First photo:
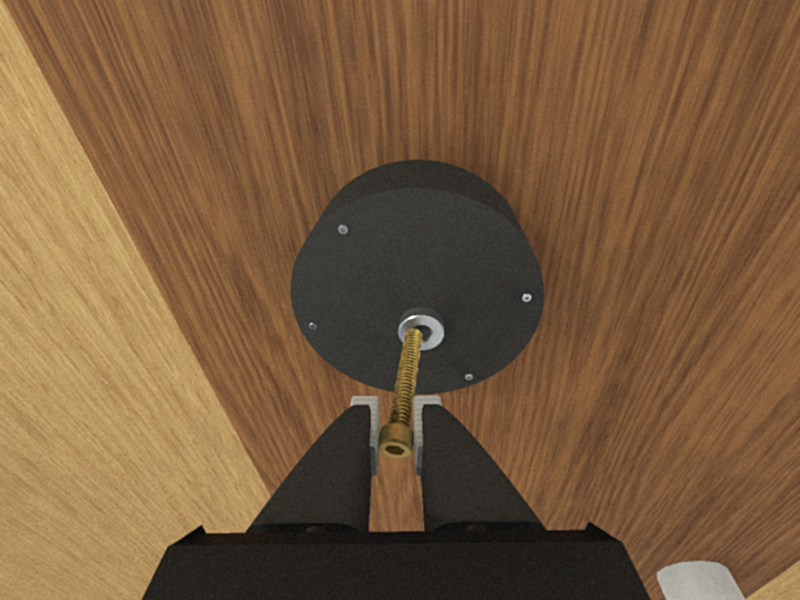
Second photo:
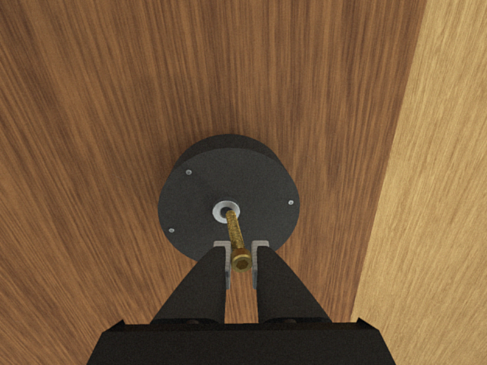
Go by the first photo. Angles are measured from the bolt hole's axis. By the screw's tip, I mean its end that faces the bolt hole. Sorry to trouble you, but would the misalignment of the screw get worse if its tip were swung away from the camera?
No
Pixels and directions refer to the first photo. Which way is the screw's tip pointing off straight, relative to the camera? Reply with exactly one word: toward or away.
toward
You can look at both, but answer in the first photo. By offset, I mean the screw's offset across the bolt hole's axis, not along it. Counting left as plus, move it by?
-3 mm
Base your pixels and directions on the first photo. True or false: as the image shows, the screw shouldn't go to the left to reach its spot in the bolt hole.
True
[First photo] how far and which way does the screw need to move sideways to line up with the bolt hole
3 mm right
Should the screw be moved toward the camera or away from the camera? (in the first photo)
away from the camera
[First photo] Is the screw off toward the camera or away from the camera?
toward the camera
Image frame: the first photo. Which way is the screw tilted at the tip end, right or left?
Right
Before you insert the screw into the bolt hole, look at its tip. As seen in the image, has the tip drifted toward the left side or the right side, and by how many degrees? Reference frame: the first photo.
The right side, 5 degrees
